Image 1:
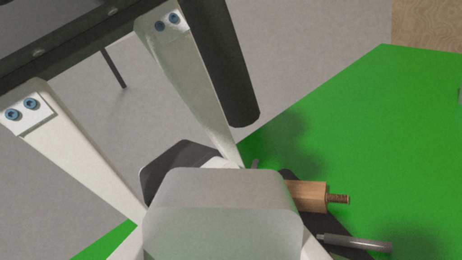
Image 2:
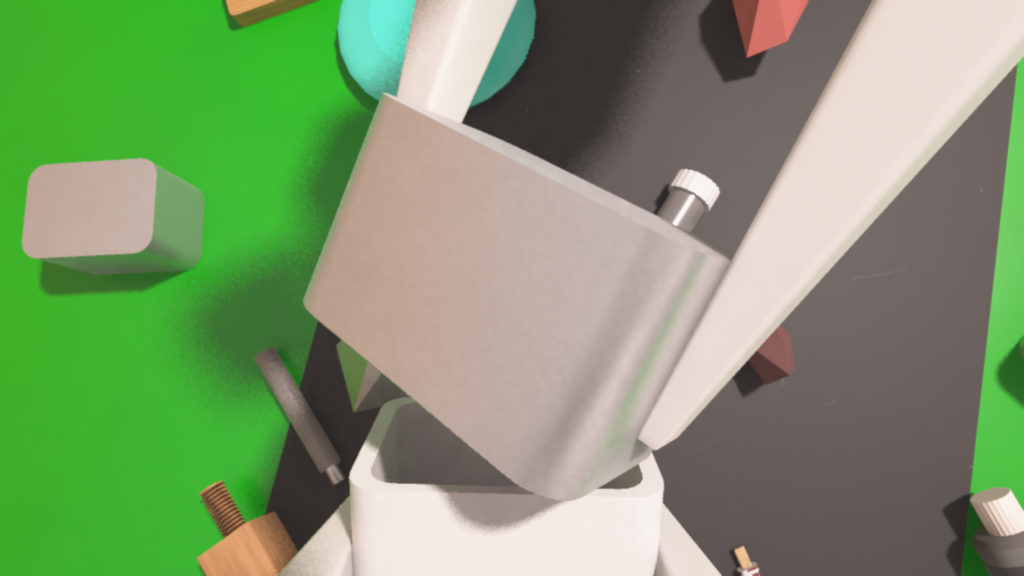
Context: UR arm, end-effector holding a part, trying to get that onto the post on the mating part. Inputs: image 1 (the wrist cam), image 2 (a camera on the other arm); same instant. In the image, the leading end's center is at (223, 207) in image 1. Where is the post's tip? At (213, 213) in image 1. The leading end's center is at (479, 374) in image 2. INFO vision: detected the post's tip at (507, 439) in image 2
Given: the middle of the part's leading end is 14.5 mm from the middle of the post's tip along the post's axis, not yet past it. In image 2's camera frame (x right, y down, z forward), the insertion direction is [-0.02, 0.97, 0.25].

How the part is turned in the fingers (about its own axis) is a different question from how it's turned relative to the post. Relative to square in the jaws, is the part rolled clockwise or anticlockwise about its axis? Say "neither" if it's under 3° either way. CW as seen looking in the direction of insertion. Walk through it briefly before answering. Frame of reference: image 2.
Across its leading end, its midline runs from (372, 294) to (617, 477)
Square in the fingers, that would run from (372, 294) to (617, 477)
So it's rolled about 0°
Final answer: neither
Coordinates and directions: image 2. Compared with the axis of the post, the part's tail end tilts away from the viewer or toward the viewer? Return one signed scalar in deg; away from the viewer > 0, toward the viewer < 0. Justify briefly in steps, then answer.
If it were straight, the part would be seen about 68° from end-on
It's seen about 68° from end-on
Its tail end leans 68 - 68 = 0°
Final answer: 0
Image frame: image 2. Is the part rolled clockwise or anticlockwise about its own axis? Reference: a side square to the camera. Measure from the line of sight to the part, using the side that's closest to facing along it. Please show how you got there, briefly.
Across its leading end, its midline runs from (372, 294) to (617, 477)
Square to the camera, that would run from (328, 303) to (631, 446)
So it's rolled about 28° clockwise
Final answer: Clockwise
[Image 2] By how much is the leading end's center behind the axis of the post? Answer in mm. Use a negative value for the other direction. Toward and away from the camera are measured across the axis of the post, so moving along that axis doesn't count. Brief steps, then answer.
Image 2: leading end at (479, 374), post at (507, 439)
Image 1: leading end at (223, 207), post at (213, 213)
Let g be the gap along the axis, d the offset away from image 2's camera, and s the offset to the right in image 2
s ≈ -5.0 mm
In image 2 it looks 10.1 mm out along the axis: 0.89 g + 0.47 d + 0.01 s = 10.1
In image 1 it looks 1.1 mm out along the axis: 0.41 g + 0.91 d - 0.06 s = 1.1
Solving: g = 14.4 mm, d = -5.6 mm
Final answer: -5.6
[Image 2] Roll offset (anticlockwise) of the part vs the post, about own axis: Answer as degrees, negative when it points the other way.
-35
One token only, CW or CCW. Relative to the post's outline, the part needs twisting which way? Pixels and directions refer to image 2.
CCW
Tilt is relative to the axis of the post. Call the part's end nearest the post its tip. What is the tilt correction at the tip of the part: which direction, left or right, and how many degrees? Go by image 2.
Right, 23°
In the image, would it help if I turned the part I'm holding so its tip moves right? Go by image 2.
Yes
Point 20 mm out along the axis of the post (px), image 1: (226, 227)
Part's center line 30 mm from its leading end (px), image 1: (222, 250)
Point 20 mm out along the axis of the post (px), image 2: (510, 331)
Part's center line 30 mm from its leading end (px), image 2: (559, 205)
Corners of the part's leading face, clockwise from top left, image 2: (283, 292), (438, 295), (661, 450), (552, 516)
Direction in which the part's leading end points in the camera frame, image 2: [-0.41, 0.88, 0.23]
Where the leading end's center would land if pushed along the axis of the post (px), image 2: (478, 455)
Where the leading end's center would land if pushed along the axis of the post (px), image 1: (214, 199)
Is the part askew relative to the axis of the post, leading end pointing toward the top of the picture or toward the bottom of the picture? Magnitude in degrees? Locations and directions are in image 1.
Up, 13°
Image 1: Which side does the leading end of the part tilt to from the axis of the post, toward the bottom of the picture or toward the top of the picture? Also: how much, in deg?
Up, 13°
